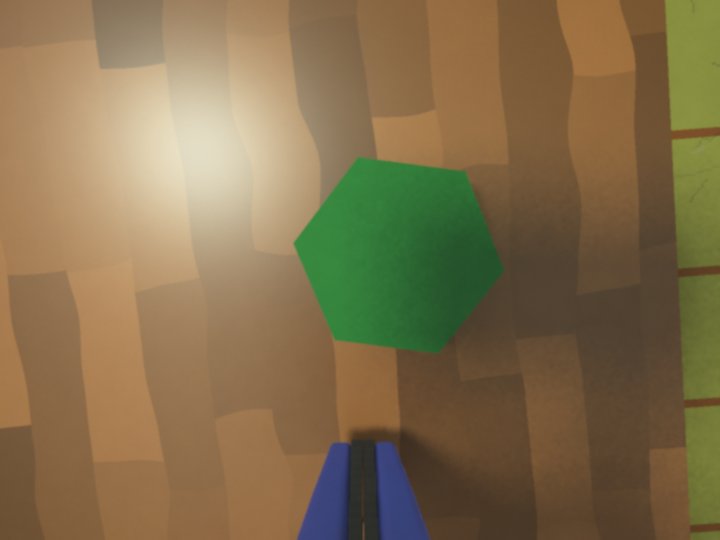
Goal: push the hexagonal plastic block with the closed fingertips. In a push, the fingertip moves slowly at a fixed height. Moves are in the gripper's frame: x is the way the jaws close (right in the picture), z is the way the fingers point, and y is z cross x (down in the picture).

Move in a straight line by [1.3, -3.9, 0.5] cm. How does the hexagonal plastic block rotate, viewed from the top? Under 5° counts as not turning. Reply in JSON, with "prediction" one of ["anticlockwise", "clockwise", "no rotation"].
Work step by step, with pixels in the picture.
The push goes from [363, 477] to [429, 287].
In the picture, it goes mostly up.
The center of mass is at [396, 254].
The push's line passes right of the center of mass.
Pushing up, right of the center of mass, turns it counterclockwise.
Answer: {"prediction": "anticlockwise"}

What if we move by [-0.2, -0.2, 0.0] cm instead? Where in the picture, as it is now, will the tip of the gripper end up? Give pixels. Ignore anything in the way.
[354, 467]

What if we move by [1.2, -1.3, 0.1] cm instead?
[421, 416]
